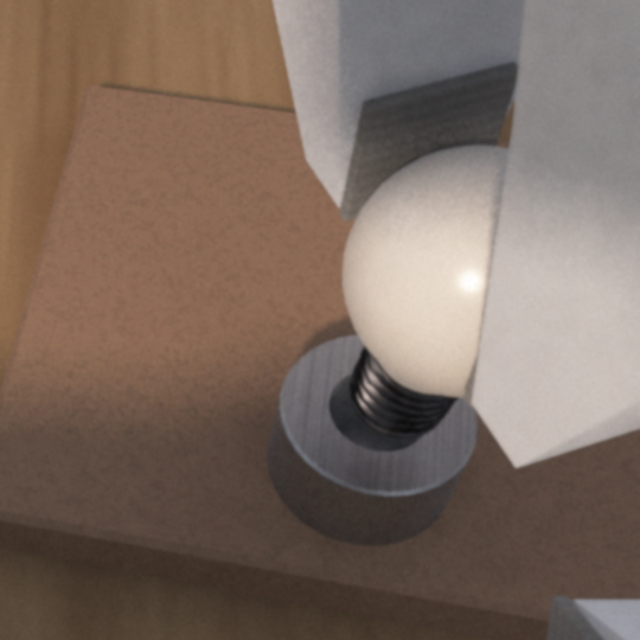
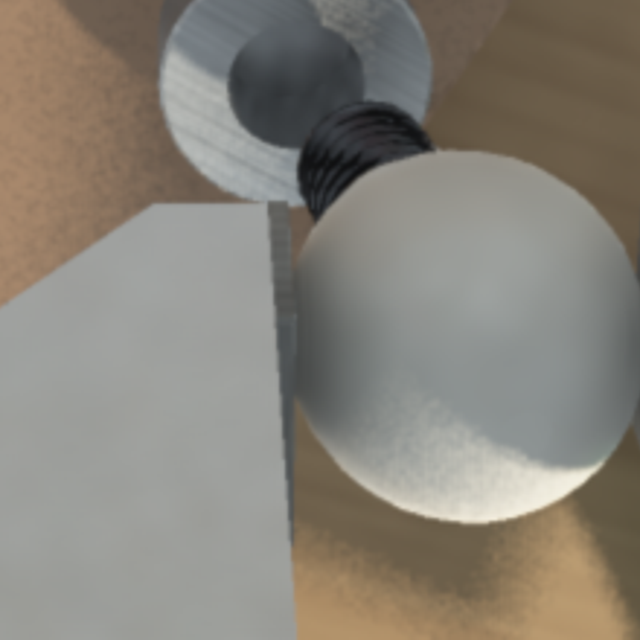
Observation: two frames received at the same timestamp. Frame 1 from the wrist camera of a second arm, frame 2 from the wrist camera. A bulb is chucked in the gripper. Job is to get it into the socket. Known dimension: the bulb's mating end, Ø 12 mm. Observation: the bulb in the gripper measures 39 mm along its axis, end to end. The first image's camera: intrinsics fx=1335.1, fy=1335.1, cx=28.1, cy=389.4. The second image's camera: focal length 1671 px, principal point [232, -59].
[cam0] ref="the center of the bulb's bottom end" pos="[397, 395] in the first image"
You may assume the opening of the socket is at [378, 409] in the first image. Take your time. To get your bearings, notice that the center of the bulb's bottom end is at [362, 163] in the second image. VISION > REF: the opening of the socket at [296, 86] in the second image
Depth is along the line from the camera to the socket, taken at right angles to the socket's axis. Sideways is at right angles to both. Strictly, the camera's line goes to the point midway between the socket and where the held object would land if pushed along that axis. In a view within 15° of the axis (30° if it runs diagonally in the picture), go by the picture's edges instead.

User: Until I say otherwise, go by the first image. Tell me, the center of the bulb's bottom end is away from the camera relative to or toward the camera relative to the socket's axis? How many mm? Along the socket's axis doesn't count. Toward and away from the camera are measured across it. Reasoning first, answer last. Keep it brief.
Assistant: The first image: leading end at [397, 395], socket at [378, 409]
The second image: leading end at [362, 163], socket at [296, 86]
Let g be the gap along the axis, d the offset away from the first image's camera, and s the offset to the right in the first image
s ≈ 1.4 mm
In the first image it looks 2.3 mm out along the axis: 0.59 g + 0.81 d - 0.01 s = 2.3
In the second image it looks 7.4 mm out along the axis: 0.4 g - 0.74 d - 0.54 s = 7.4
Solving: g = 10.9 mm, d = -5.1 mm
Answer: 5.1 mm toward

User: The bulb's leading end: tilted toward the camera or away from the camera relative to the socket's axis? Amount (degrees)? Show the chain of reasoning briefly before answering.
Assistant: If it were straight, the bulb would be seen about 37° from end-on
It's seen about 32° from end-on
Its rear end leans 37 - 32 = 5° toward the camera, so its leading end points away from the camera
Answer: 5° away

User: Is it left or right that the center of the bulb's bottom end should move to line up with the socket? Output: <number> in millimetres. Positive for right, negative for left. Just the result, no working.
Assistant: -1.4

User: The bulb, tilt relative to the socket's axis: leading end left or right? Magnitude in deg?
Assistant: 6° left

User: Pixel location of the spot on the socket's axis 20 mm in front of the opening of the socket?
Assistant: [413, 311]

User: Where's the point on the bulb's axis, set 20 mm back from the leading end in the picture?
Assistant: [449, 307]

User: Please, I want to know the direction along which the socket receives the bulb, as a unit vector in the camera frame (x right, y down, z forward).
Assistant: [0.02, 0.57, 0.82]

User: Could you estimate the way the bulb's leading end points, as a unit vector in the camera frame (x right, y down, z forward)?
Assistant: [-0.03, 0.46, 0.89]

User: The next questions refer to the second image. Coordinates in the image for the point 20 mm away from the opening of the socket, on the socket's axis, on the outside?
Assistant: [317, 188]

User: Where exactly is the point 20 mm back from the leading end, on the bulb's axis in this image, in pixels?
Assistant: [434, 282]

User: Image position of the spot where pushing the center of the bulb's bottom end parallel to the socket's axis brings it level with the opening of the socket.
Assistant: [348, 109]

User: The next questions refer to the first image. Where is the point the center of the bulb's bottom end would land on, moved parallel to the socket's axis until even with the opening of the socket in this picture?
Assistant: [379, 445]
